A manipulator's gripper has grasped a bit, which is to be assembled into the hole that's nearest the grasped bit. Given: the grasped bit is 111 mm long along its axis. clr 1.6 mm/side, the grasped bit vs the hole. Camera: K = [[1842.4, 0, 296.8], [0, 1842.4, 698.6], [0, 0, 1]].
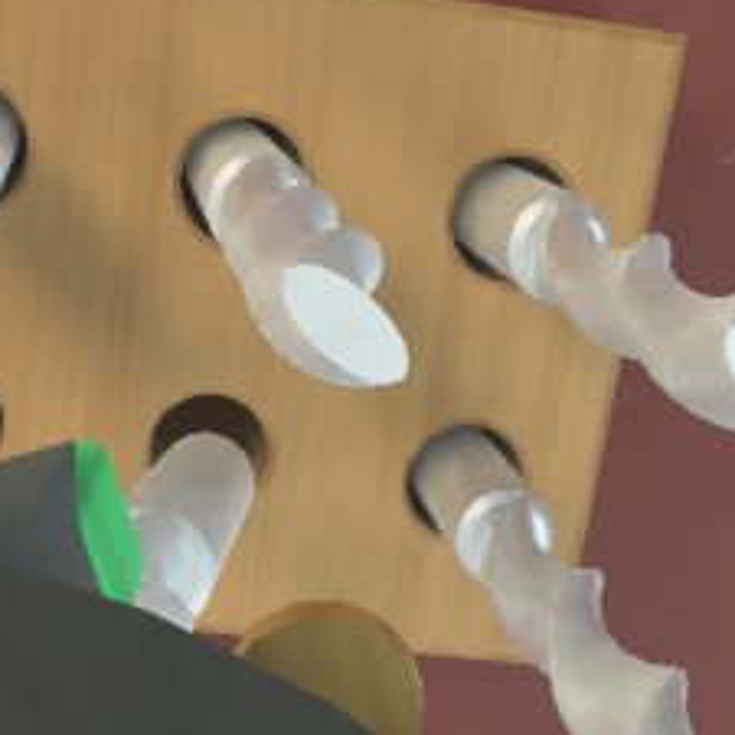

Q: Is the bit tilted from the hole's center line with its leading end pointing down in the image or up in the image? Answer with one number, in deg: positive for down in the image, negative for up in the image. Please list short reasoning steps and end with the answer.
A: Leading end at [206, 481]
50 mm back along its center line: [147, 573]
If it were straight, that would be at [243, 642]
The difference has a component of 68.4 px up in the image
At about 11.99 px/mm, that's 68.4 / 11.99 = 5.7 mm
Its tail end leans asin(5.7 / 50) = 7° that way, so its leading end points down in the image
So: 7
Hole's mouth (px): [209, 455]
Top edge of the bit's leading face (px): [206, 441]
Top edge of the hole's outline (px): [208, 395]
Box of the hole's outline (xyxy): [149, 395, 269, 513]
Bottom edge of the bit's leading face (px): [206, 520]
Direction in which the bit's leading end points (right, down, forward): [0.05, -0.26, 0.96]
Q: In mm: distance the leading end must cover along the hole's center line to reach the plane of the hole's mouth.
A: Can't tell exactly when looking along the axis: roughly 0 to 19 mm. A side view would help.
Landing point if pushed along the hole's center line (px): [199, 451]
